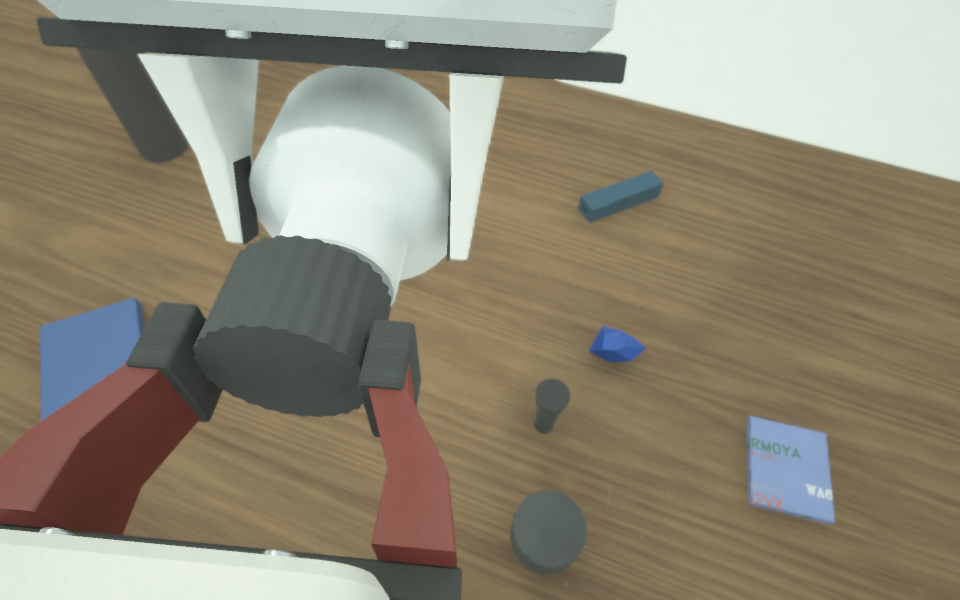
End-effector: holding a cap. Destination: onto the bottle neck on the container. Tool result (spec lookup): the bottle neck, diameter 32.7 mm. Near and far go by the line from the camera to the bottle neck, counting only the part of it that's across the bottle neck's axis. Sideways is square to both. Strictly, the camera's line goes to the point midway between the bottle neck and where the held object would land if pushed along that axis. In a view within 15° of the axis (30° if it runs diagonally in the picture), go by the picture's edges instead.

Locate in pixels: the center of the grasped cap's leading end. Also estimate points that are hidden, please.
[313, 290]
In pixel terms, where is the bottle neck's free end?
[332, 284]
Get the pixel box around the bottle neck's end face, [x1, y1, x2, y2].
[270, 241, 393, 320]
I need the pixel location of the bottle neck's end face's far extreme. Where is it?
[321, 316]
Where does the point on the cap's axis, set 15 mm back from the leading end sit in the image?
[296, 340]
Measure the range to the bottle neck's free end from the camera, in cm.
15.0 cm
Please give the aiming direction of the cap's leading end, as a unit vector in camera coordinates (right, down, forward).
[0.08, -0.78, 0.62]
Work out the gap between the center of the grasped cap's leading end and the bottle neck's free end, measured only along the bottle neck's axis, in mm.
3
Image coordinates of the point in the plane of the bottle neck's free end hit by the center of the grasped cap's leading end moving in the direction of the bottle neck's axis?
[317, 280]
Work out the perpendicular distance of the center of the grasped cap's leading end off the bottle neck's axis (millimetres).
4
